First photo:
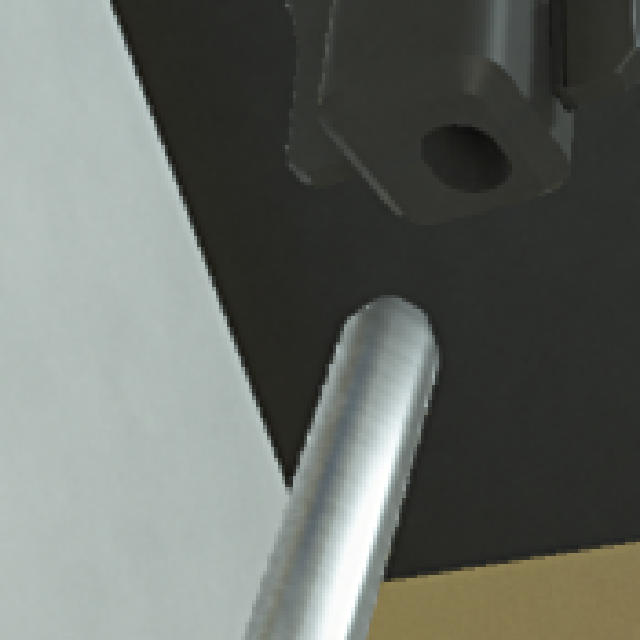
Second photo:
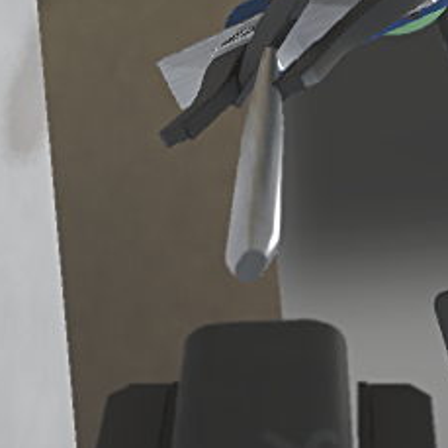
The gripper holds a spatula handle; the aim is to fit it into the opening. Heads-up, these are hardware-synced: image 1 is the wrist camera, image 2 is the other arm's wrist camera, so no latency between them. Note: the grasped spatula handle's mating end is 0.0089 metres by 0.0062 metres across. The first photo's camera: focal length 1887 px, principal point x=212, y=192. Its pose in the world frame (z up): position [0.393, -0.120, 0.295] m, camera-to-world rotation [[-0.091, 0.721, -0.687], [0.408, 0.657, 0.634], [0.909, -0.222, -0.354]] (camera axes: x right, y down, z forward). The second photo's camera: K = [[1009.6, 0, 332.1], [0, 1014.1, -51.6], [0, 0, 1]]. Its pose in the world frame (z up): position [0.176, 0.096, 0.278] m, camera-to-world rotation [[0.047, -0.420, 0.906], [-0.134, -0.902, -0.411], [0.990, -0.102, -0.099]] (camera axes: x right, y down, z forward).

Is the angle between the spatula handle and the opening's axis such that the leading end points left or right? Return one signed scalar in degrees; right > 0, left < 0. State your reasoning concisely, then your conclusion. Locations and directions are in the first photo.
Leading end at x=399, y=316
30 mm back along its center line: x=325, y=567
If it were straight, that would be at x=370, y=624
The difference has a component of 47.5 px left
At about 12.88 px/mm, that's 47.5 / 12.88 = 3.7 mm
Its rear end leans asin(3.7 / 30) = 7° that way, so its leading end points right
Answer: 7

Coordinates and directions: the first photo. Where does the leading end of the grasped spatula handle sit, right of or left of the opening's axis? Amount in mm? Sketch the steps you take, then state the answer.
Leading end at x=399, y=316, opening at x=465, y=159
Gap along the axis ≈ 17.9 mm
Pushed straight in, it lands at x=414, y=162
Its miss has a component of 50.6 px left
Scale that way ≈ 10.68 px/mm
Offset = 50.6 / 10.68 = 4.7 mm
Answer: Left, 4.7 mm

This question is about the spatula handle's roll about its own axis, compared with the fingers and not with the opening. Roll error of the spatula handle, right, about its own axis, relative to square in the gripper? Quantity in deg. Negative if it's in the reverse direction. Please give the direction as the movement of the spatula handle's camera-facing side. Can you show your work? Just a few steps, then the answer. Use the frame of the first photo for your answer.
Across its leading end, its midline runs from x=374, y=301 to x=424, y=331
Square in the fingers, that would run from x=370, y=311 to x=429, y=321
So it's rolled about 28° right
Answer: 28

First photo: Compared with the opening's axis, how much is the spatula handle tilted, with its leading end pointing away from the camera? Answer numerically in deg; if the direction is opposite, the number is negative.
13

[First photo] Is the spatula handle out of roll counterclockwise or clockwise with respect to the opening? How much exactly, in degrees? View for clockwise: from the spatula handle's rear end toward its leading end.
Counterclockwise, 33°

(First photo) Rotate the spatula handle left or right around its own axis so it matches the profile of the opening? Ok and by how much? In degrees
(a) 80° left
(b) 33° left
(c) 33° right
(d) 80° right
c

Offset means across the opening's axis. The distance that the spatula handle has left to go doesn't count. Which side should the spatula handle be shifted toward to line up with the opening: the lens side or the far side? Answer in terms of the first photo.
the lens side

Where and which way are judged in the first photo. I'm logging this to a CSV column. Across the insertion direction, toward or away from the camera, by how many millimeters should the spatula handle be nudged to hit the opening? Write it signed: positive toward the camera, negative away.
1.1
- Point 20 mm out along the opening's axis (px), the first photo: x=452, y=333
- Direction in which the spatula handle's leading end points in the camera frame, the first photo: [0.26, -0.60, 0.76]
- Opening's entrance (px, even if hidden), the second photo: x=284, y=365
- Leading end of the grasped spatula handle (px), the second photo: x=250, y=266
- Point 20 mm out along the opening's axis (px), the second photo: x=284, y=246
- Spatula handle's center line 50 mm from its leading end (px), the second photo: x=263, y=124
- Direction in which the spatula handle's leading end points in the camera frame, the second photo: [0.03, 0.22, -0.97]
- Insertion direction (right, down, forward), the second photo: [0.04, 0.47, -0.88]
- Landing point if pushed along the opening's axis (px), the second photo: x=246, y=374
